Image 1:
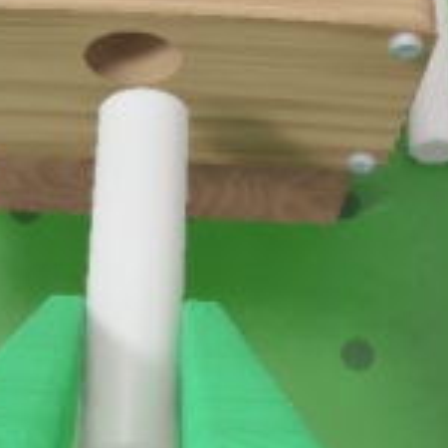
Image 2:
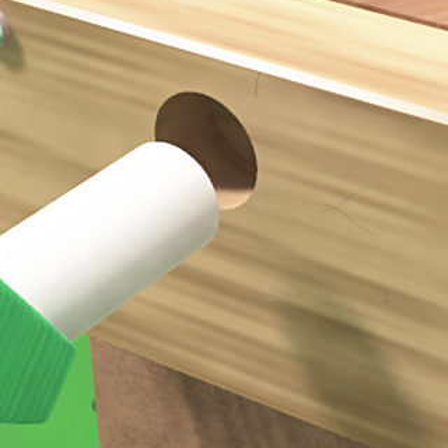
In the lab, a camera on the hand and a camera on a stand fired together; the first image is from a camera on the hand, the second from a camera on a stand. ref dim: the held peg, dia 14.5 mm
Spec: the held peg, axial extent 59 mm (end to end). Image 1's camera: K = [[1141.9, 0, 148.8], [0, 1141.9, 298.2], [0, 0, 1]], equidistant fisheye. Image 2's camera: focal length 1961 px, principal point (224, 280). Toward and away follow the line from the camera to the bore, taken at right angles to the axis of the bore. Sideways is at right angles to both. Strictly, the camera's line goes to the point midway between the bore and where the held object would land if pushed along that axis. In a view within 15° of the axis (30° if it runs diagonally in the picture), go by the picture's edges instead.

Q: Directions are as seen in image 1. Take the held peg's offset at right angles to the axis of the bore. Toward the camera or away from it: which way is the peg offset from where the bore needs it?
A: Away
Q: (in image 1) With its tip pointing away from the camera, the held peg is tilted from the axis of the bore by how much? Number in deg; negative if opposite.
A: 0.0
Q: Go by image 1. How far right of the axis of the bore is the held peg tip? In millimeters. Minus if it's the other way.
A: 2
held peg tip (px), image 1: (144, 108)
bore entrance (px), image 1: (132, 58)
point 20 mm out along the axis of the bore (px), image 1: (126, 163)
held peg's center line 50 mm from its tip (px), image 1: (129, 403)
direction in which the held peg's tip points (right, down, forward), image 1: [0.04, -0.93, 0.36]
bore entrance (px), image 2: (205, 151)
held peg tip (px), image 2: (177, 193)
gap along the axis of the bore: 9 mm
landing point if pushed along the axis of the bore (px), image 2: (221, 163)
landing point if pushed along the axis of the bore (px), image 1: (147, 62)
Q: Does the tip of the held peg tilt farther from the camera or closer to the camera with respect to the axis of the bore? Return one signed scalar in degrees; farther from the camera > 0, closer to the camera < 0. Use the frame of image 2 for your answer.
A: 0.0
